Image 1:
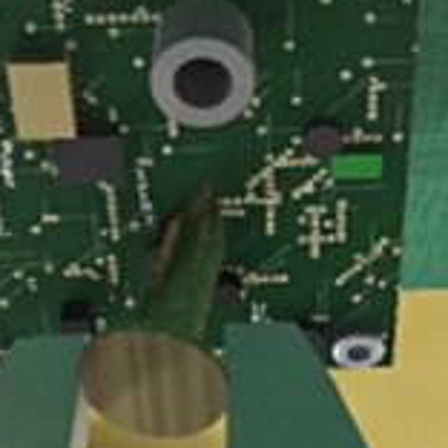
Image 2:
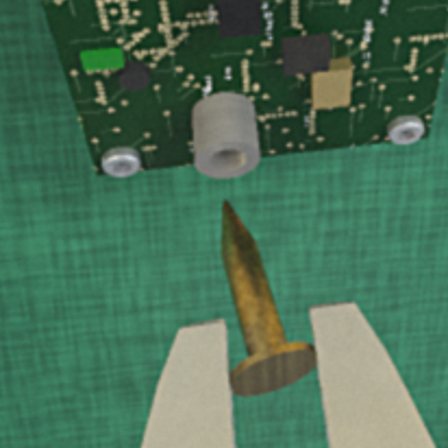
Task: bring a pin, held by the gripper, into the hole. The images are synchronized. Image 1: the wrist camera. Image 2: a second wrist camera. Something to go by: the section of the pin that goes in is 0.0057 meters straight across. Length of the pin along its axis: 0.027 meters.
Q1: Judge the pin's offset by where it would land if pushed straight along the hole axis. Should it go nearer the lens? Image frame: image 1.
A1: Yes
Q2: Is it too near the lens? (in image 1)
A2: No
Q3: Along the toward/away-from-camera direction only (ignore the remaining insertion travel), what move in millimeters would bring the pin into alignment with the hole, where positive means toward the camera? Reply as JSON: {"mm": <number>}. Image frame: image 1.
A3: {"mm": 5}
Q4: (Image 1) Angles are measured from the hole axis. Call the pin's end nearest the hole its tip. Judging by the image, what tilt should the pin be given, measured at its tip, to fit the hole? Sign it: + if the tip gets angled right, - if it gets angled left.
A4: -10.0°
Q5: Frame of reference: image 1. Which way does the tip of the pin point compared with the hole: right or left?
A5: Right
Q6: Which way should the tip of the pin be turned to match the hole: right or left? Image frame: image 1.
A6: Left
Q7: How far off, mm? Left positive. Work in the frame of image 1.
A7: -1 mm
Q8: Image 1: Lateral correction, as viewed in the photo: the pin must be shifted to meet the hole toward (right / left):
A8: Left
